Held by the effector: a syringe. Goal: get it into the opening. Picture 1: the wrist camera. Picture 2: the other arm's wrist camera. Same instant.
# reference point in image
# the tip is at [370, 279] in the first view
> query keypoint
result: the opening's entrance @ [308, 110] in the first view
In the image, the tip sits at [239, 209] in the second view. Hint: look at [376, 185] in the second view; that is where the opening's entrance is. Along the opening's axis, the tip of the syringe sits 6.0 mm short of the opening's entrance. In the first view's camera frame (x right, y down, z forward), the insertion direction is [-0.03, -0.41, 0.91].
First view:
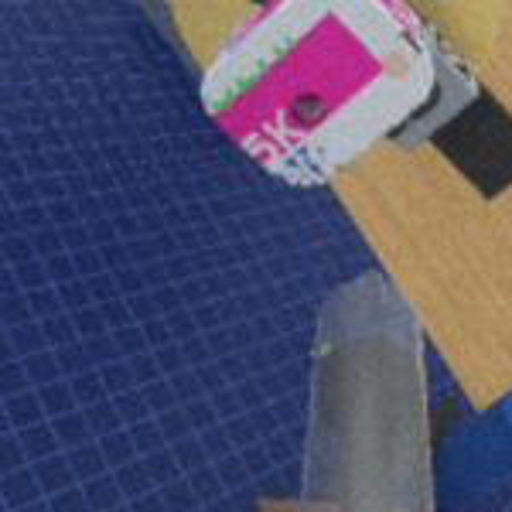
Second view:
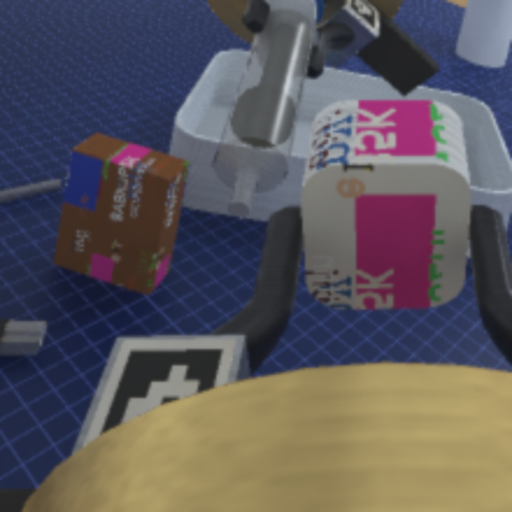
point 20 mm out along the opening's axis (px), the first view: [299, 160]
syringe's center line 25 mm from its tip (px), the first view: [368, 365]
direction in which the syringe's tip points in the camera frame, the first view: [-0.03, -0.42, 0.91]
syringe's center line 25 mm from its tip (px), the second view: [259, 132]
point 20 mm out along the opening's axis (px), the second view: [378, 120]
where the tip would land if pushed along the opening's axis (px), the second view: [233, 231]
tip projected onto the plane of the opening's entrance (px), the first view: [370, 261]
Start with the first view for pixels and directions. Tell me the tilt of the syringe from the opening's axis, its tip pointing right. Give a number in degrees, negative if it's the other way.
0
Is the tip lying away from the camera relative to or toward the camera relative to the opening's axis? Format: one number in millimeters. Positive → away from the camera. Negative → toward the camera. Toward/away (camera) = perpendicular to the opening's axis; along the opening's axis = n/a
30.0
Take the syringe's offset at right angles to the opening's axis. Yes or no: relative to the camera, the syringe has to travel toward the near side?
Yes
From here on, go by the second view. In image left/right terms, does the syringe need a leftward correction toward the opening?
No
